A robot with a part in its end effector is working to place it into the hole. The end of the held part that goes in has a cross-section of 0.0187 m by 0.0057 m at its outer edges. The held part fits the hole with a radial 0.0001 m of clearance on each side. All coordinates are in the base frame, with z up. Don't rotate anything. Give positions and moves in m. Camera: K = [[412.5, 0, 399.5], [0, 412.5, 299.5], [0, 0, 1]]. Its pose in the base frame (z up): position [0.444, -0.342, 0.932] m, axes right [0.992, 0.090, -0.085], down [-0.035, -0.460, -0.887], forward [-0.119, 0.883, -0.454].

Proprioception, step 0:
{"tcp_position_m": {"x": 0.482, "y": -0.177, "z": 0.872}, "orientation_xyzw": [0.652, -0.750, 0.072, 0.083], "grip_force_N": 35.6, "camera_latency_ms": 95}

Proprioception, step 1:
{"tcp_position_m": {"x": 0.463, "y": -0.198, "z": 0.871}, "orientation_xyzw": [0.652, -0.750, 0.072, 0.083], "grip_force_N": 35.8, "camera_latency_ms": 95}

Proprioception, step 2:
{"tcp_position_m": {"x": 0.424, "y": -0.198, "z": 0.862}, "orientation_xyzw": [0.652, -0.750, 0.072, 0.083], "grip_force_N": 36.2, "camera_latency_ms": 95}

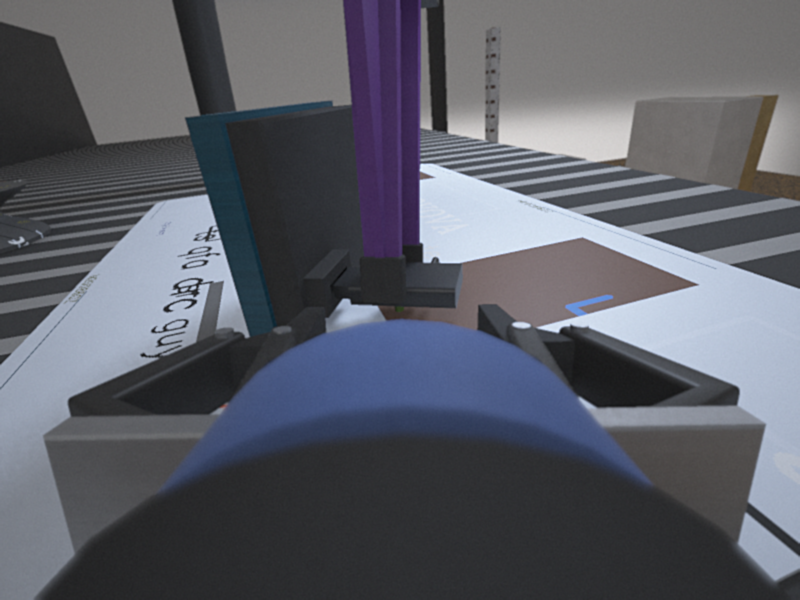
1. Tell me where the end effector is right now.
{"x": 0.424, "y": -0.198, "z": 0.862}
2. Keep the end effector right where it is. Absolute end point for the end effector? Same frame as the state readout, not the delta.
{"x": 0.424, "y": -0.198, "z": 0.862}
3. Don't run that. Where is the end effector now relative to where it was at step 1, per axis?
{"x": -0.039, "y": 0.000, "z": -0.009}
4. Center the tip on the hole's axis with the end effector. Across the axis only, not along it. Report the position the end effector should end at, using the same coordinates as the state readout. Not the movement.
{"x": 0.424, "y": -0.198, "z": 0.862}
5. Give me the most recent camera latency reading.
95 ms
